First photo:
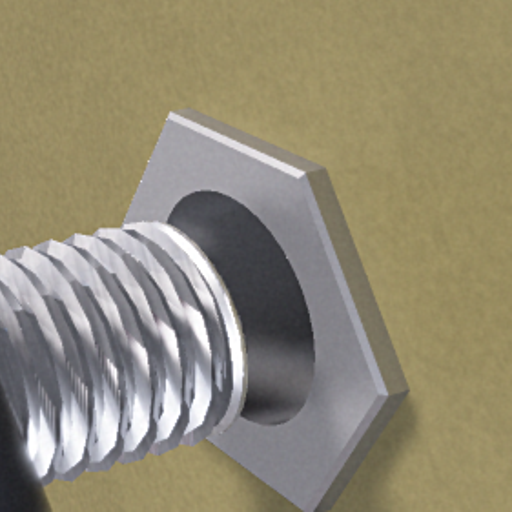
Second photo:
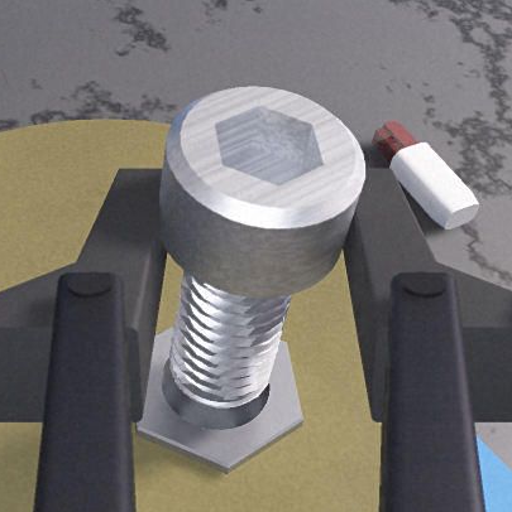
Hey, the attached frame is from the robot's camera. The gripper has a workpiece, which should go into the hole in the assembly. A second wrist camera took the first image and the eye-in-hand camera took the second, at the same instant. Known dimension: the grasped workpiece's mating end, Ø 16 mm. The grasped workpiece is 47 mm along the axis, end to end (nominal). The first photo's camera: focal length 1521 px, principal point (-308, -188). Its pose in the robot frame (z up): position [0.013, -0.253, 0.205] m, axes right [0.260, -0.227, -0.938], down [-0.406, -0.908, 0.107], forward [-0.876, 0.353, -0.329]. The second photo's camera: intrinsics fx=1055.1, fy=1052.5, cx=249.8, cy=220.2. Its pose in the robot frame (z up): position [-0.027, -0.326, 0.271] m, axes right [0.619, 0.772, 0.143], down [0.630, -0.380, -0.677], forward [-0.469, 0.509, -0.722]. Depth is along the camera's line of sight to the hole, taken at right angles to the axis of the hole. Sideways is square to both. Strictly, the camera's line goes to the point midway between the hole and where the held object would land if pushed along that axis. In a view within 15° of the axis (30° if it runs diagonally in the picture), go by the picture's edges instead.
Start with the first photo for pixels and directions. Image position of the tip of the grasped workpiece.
(182, 325)

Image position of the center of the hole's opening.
(232, 305)

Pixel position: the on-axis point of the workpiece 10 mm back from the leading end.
(66, 354)

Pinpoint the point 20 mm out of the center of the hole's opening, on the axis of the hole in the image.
(1, 365)

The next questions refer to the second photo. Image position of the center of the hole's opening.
(215, 382)

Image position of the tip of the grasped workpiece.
(219, 367)

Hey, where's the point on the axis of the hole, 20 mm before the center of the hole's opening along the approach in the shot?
(232, 303)

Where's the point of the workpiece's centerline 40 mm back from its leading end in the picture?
(259, 184)

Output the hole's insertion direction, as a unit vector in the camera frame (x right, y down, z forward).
[-0.14, 0.68, 0.72]

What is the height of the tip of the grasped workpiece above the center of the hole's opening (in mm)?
5.0 mm

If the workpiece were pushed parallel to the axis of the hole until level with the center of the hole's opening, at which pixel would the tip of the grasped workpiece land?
(215, 385)

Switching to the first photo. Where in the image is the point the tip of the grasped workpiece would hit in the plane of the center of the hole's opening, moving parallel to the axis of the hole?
(237, 310)

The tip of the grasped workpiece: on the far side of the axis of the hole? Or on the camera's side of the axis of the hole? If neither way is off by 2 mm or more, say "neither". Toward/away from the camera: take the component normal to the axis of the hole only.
neither

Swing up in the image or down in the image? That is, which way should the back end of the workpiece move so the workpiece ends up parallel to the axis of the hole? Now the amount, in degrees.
0°
